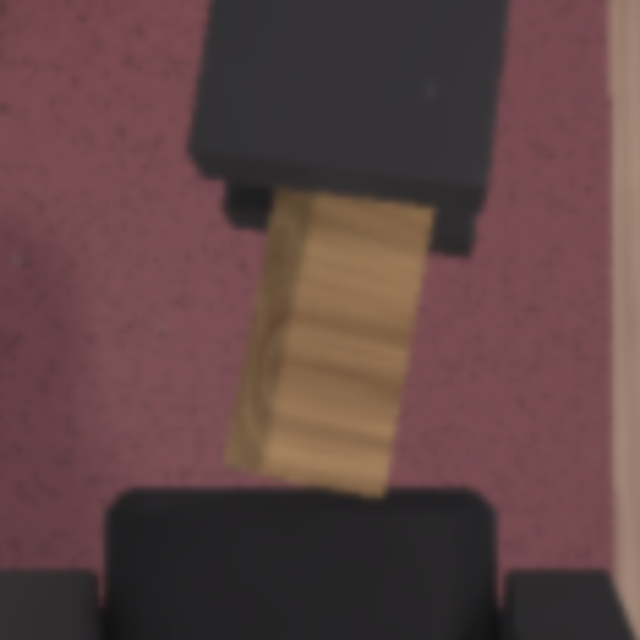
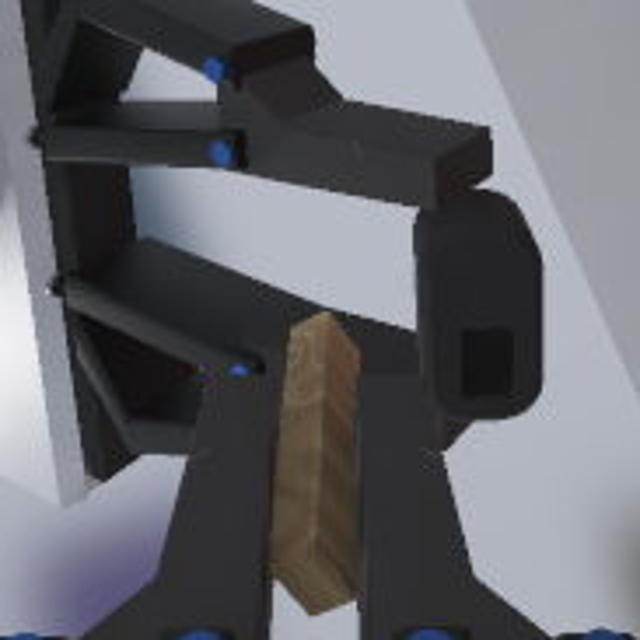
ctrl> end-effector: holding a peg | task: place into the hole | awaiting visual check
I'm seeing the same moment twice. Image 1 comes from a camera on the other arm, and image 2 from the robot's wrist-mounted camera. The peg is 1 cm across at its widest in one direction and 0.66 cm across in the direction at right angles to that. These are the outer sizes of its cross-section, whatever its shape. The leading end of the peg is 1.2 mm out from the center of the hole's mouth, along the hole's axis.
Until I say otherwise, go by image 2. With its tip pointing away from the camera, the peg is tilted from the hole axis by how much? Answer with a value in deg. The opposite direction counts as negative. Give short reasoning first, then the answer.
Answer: Tip at [326, 340]
30 mm back along its center line: [316, 505]
If it were straight, that would be at [319, 467]
The difference has a component of 41.3 px farther from the camera
At about 7.33 px/mm, that's 41.3 / 7.33 = 5.6 mm
Its rear end leans asin(5.6 / 30) = 11° that way, so its tip points closer to the camera
Answer: -11

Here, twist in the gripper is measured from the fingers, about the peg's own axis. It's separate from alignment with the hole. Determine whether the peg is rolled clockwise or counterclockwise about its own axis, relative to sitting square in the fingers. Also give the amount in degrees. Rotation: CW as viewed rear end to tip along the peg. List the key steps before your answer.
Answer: Across its tip, its midline runs from [307, 349] to [345, 331]
Square in the fingers, that would run from [304, 340] to [348, 341]
So it's rolled about 32° counterclockwise
Answer: counterclockwise, 32 deg

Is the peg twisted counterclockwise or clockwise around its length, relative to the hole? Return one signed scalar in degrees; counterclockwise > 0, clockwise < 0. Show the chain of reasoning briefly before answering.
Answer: Across its tip, its midline runs from [307, 349] to [345, 331]
Matched to the hole, that would run from [304, 341] to [348, 340]
So it's rolled about 28° counterclockwise
Answer: 28

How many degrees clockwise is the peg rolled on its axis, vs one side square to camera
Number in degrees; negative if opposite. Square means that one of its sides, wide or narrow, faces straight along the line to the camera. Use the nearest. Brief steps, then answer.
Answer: Across its tip, its midline runs from [307, 349] to [345, 331]
Square to the camera, that would run from [304, 339] to [348, 342]
So it's rolled about 34° counterclockwise
Answer: -34

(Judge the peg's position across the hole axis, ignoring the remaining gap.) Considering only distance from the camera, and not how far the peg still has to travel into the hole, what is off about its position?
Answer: It is too close to the camera

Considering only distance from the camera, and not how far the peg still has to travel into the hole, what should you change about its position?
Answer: Move it farther from the camera
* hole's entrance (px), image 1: [367, 488]
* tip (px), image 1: [302, 481]
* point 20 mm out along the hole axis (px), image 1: [364, 258]
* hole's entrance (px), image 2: [488, 363]
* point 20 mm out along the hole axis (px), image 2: [509, 443]
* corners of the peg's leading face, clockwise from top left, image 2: [289, 326], [327, 308], [362, 354], [325, 372]
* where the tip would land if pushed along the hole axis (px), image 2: [326, 337]
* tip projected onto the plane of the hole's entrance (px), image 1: [302, 498]

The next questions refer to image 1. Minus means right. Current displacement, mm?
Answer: 5.0 mm
